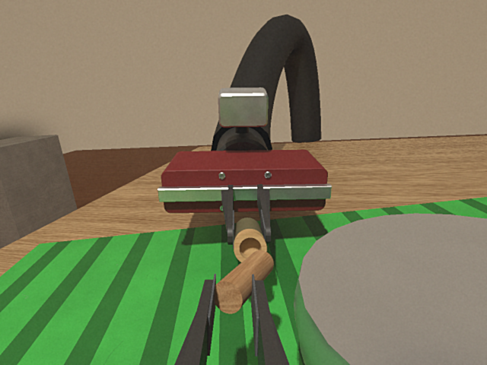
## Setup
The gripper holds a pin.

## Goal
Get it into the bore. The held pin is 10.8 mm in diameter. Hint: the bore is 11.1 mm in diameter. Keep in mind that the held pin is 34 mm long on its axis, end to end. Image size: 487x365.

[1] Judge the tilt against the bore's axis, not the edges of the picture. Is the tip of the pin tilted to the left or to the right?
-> The tip is tilted to the right.
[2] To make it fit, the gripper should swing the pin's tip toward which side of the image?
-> Left
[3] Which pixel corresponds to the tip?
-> (261, 262)
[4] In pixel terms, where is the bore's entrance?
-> (250, 248)
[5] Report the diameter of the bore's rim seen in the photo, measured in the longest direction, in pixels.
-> 22
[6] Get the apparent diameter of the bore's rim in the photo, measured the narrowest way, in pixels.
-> 22
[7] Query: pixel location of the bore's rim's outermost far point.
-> (252, 259)
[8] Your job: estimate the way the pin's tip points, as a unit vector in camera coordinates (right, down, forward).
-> [0.39, -0.10, 0.92]
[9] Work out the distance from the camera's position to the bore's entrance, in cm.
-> 15.8 cm
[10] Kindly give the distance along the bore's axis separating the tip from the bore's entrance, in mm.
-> 22.8
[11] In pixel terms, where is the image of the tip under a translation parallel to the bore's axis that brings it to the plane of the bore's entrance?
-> (257, 247)
